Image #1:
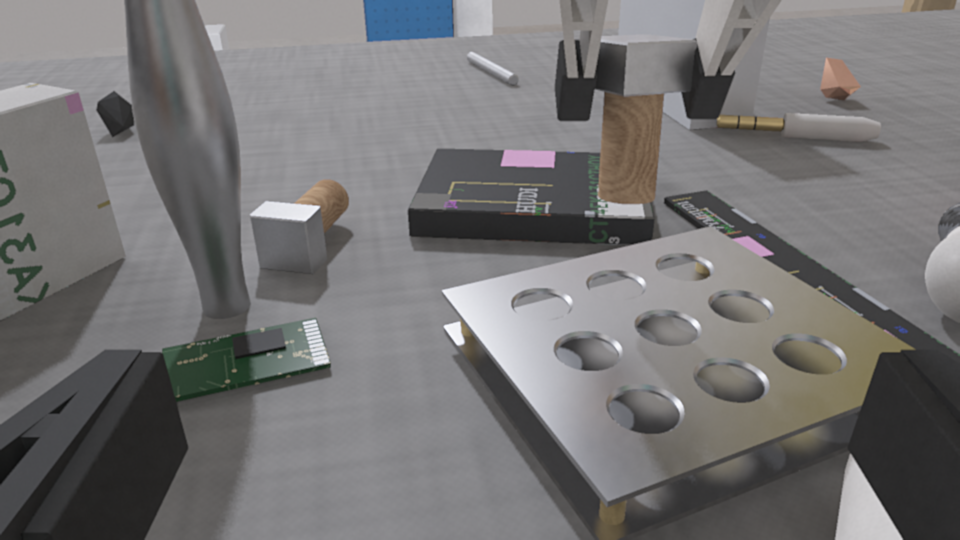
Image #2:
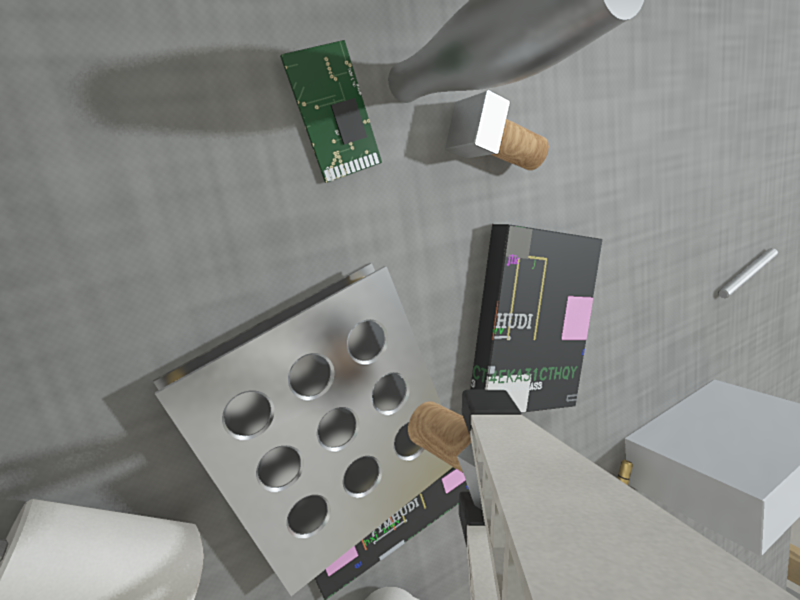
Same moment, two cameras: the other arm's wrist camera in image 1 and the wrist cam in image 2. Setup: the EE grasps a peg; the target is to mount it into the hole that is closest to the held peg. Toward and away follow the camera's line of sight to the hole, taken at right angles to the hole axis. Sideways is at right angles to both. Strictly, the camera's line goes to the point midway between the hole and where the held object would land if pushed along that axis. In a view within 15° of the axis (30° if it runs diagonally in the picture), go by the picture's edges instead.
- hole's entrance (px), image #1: (616,284)
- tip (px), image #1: (626,196)
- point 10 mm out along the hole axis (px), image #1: (618,252)
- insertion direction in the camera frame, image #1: [0.01, 0.87, 0.49]
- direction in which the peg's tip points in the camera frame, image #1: [0.00, 0.93, 0.37]
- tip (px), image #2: (425,422)
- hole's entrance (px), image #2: (390,393)
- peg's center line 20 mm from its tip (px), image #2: (470,447)
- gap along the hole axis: 27.4 mm
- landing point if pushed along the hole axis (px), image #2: (385,394)
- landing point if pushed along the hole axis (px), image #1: (617,288)
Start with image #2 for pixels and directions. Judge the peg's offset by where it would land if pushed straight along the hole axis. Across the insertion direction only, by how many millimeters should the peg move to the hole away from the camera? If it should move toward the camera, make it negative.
+1.6 mm
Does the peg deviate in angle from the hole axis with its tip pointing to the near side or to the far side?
near side
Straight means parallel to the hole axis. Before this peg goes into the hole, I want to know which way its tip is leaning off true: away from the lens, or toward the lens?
Toward the lens
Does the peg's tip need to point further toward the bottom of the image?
No
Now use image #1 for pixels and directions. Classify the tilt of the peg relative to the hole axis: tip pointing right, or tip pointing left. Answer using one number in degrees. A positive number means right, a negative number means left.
1
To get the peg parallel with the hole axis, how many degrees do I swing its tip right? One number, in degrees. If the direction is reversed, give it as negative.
-1
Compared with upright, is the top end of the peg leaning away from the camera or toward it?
away
